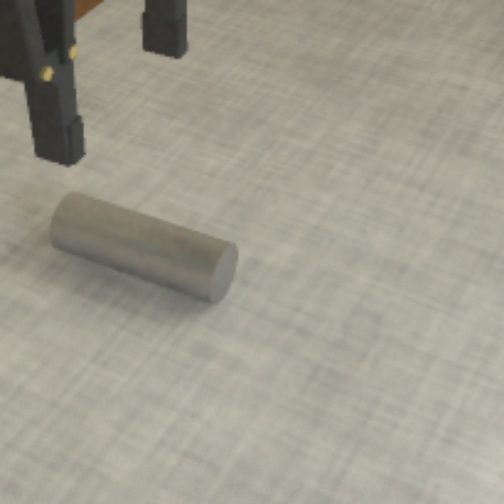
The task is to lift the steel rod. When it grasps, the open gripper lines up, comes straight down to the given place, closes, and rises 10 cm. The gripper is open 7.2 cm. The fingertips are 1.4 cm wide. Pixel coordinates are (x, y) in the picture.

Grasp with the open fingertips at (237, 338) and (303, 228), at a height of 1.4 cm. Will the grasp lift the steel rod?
No
